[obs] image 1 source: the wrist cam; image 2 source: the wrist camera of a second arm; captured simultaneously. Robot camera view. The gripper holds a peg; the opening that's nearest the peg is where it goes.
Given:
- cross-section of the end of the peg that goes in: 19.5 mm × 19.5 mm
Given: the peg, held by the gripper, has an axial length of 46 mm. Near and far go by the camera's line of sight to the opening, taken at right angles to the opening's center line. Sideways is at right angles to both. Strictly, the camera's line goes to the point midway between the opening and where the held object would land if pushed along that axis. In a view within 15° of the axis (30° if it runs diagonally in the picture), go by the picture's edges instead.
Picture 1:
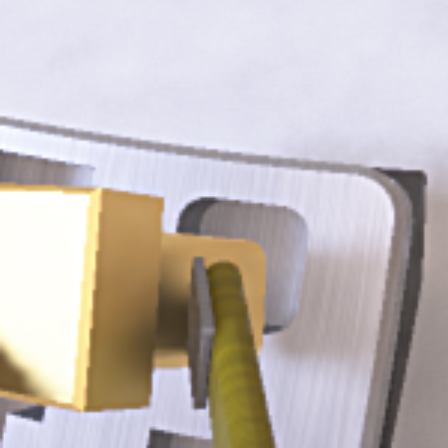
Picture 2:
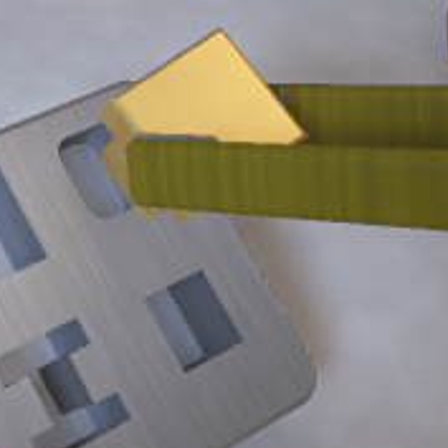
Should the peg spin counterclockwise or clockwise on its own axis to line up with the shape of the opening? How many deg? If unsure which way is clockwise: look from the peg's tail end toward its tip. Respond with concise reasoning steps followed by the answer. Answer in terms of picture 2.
Across its tip, its midline runs from [128, 134] to [176, 198]
Matched to the opening, that would run from [132, 132] to [172, 201]
So it's rolled about 7° counterclockwise
Final answer: 7° clockwise

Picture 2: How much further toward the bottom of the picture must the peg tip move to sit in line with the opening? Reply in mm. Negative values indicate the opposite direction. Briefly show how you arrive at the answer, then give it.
Tip at [152, 166], opening at [108, 168]
Gap along the axis ≈ 15.2 mm
Pushed straight in, it lands at [119, 187]
Its miss has a component of 22.3 px toward the bottom of the picture
Scale that way ≈ 4.18 px/mm
Offset = 22.3 / 4.18 = 5.3 mm
Final answer: -5.3

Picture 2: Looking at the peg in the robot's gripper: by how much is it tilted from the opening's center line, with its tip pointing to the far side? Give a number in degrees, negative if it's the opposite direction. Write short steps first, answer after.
If it were straight, the peg would be seen about 38° from end-on
It's seen about 19° from end-on
Its tail end leans 38 - 19 = 19° to the near side, so its tip points to the far side
Final answer: 19

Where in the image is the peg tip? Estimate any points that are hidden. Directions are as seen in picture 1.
[210, 300]

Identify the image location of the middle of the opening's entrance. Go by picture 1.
[236, 265]

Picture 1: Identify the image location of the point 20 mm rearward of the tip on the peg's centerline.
[130, 298]

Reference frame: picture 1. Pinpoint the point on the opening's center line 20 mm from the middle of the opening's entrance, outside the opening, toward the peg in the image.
[207, 268]

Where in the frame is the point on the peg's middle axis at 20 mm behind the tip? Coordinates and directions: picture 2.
[175, 146]

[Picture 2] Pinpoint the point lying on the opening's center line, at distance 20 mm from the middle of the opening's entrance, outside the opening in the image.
[151, 138]

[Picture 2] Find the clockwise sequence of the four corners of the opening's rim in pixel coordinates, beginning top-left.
[50, 143], [119, 115], [164, 193], [96, 225]

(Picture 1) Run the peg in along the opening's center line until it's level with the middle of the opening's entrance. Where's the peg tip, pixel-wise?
[232, 295]

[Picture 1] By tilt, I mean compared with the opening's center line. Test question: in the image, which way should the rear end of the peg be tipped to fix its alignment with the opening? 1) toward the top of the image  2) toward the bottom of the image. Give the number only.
2

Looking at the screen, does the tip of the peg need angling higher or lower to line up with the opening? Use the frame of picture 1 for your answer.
Higher
